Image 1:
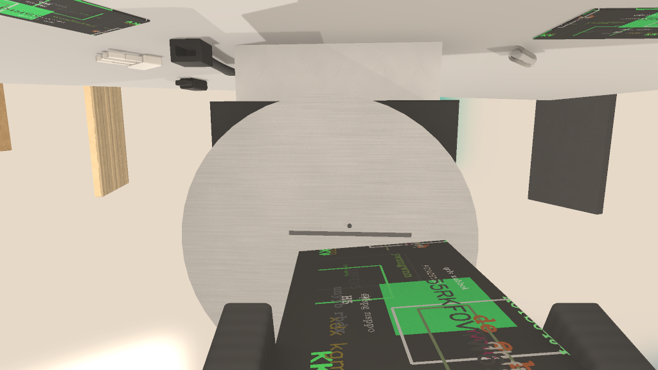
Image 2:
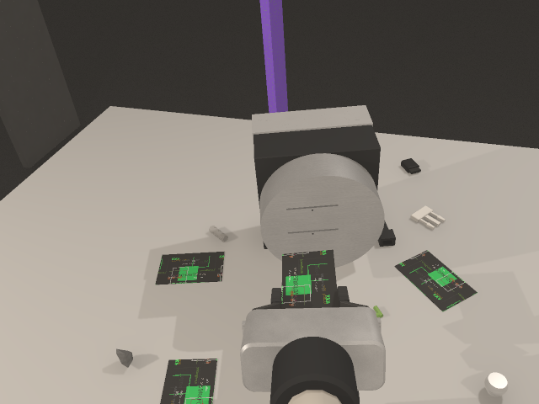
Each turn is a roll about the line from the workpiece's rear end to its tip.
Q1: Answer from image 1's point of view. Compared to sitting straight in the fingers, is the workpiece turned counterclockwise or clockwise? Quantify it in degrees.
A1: counterclockwise, 5°
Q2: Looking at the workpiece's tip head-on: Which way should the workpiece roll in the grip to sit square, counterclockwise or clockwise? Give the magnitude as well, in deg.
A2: counterclockwise, 5°
